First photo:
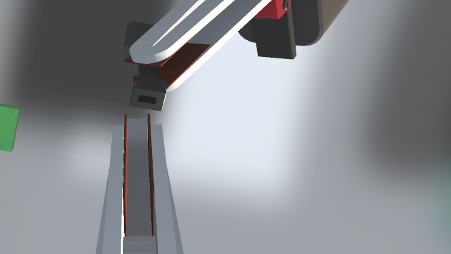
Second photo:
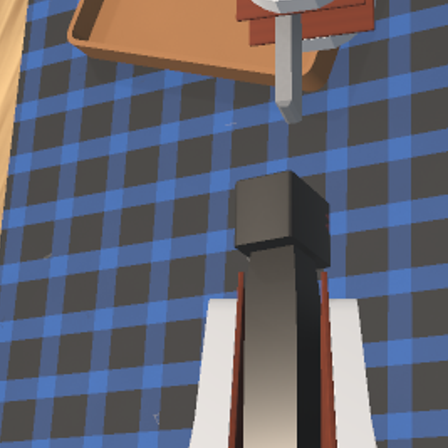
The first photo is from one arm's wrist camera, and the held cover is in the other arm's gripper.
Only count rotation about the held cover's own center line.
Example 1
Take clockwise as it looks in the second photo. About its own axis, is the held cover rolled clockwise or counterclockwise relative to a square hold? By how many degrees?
26° counterclockwise
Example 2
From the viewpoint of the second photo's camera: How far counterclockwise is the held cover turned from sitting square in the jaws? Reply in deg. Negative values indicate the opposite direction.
26
